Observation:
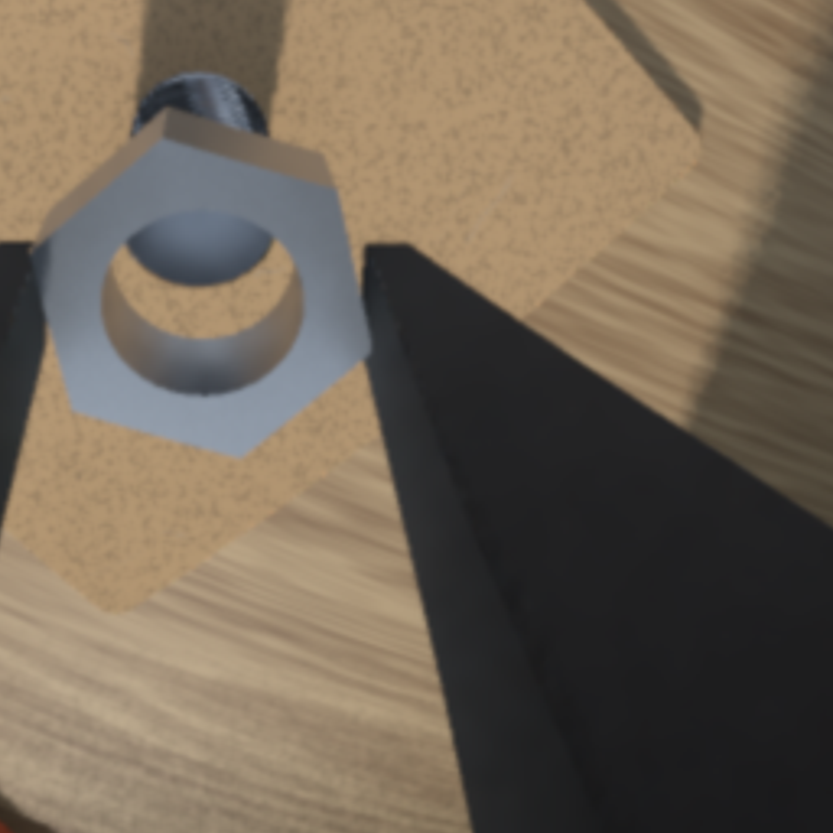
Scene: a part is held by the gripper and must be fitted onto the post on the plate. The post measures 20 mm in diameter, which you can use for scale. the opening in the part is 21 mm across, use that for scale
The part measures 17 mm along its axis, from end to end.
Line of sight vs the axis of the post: 20°
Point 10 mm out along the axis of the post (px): (197, 247)
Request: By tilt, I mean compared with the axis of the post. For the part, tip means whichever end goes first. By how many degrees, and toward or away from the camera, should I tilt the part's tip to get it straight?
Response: 4 degrees, toward the camera.
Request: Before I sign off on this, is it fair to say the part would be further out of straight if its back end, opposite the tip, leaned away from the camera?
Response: No
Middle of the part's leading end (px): (203, 256)
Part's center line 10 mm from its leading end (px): (202, 284)
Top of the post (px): (198, 216)
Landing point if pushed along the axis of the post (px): (203, 249)
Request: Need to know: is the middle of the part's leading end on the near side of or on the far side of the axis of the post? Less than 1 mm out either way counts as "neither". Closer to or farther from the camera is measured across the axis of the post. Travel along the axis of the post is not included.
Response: Far side
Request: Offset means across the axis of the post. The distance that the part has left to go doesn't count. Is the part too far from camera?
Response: Yes
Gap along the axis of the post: 2 mm
